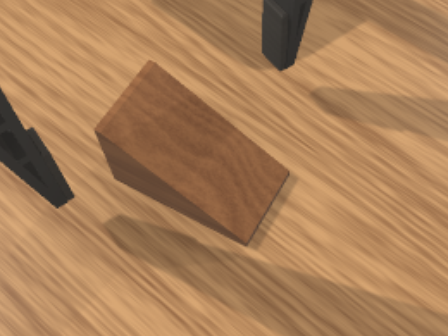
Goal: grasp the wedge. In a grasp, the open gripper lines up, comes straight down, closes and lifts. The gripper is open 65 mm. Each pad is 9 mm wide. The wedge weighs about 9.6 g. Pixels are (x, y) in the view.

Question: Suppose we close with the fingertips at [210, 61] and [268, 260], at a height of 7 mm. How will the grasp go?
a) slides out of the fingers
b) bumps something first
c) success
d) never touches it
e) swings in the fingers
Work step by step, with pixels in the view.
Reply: Way in: clear.
The fingers overlap it by 9 mm from their tips.
They meet a corner or a slope.
That's too steep for friction to hold.
Answer: a
